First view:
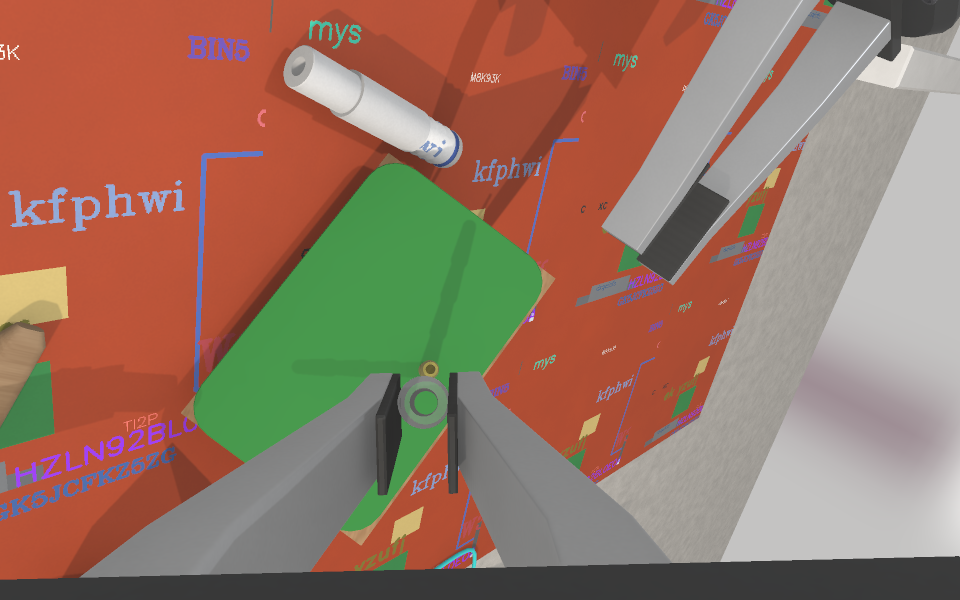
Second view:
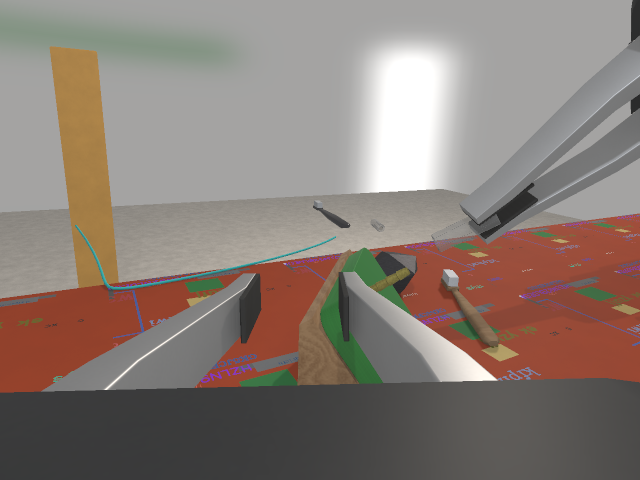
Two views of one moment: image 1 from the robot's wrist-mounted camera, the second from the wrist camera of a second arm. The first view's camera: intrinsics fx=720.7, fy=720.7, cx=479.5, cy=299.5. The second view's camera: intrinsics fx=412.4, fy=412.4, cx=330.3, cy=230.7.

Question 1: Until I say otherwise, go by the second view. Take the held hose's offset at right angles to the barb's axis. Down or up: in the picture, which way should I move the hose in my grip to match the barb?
down
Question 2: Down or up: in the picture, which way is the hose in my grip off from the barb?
up
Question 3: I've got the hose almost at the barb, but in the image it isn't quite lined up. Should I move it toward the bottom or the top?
bottom
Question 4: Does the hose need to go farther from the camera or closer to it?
Closer to the camera, by 7.2 mm.
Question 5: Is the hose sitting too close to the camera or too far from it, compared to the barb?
Too far
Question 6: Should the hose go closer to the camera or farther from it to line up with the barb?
Closer
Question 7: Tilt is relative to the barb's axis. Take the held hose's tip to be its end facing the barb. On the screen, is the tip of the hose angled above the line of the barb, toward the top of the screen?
Yes
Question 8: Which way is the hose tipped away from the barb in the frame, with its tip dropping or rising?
rising
